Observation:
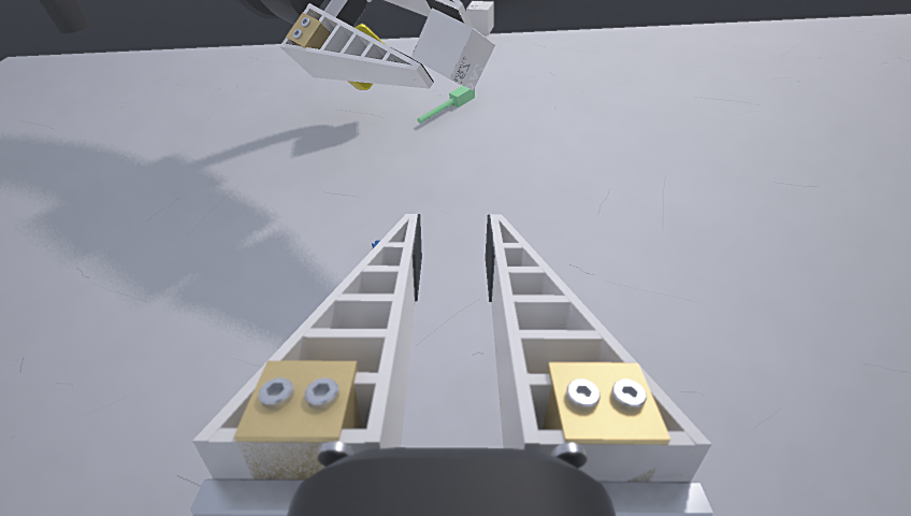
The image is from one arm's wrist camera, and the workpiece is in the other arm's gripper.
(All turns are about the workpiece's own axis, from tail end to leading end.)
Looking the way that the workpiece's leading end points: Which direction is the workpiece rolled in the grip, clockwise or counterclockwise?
Clockwise

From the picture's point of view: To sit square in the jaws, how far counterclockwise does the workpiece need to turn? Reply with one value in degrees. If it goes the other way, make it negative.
-20

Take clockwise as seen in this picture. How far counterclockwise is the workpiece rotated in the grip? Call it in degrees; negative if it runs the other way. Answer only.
20

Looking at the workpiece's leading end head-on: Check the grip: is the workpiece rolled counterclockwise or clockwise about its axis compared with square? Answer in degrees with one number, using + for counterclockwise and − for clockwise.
20
